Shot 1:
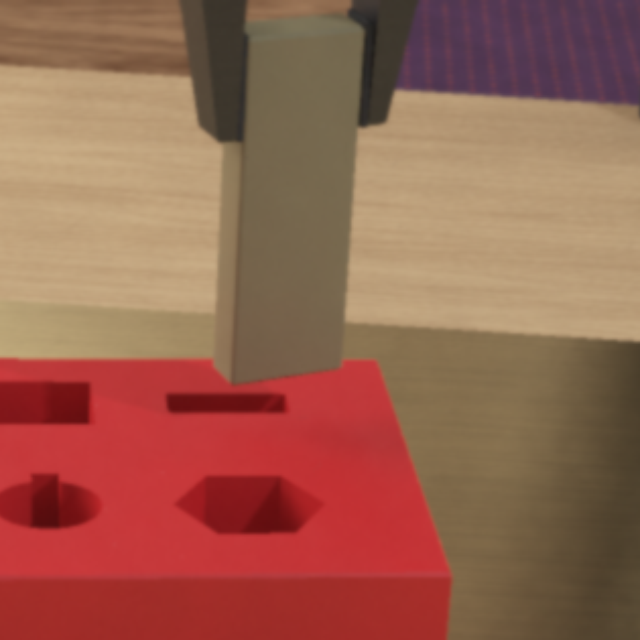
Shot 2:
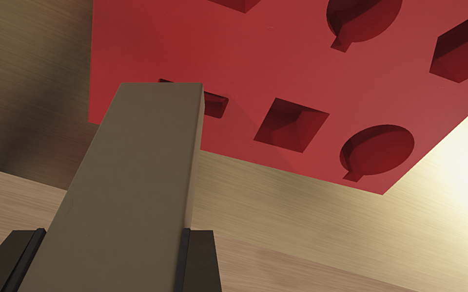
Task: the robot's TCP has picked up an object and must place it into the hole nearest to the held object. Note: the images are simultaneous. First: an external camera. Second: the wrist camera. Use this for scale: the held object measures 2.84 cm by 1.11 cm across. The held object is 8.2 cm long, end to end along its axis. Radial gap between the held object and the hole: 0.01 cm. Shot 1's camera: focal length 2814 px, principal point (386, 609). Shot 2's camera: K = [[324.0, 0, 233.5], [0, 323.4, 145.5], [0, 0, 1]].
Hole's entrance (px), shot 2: (191, 99)
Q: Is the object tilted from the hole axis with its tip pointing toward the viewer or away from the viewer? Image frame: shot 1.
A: Away
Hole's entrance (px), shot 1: (227, 403)
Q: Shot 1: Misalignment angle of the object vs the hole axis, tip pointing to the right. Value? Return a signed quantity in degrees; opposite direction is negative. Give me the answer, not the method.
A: 0
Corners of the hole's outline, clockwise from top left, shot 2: (158, 77), (229, 98), (221, 119), (153, 100)
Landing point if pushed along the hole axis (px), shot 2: (169, 77)
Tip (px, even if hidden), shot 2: (164, 94)
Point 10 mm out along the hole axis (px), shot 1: (229, 363)
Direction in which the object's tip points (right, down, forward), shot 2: [0.00, -0.67, 0.74]
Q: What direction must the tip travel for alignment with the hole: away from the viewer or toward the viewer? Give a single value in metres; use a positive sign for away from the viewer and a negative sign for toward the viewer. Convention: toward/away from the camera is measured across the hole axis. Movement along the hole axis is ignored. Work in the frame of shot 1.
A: 0.0060
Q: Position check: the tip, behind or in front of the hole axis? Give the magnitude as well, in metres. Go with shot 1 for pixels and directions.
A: In front, 0.0060 m
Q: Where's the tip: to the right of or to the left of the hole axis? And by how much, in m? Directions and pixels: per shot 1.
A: Right, 0.0112 m
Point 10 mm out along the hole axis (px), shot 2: (188, 115)
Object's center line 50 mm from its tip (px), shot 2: (130, 209)
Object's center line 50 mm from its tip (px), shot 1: (288, 164)
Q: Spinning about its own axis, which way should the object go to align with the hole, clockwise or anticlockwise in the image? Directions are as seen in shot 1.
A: It should go clockwise.
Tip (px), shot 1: (277, 369)
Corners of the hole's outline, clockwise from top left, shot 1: (164, 393), (285, 393), (290, 413), (167, 413)
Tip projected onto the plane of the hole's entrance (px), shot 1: (275, 416)
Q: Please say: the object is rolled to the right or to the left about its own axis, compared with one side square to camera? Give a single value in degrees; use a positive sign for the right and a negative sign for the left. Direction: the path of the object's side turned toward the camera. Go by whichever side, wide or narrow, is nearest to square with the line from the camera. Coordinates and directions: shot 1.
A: 26
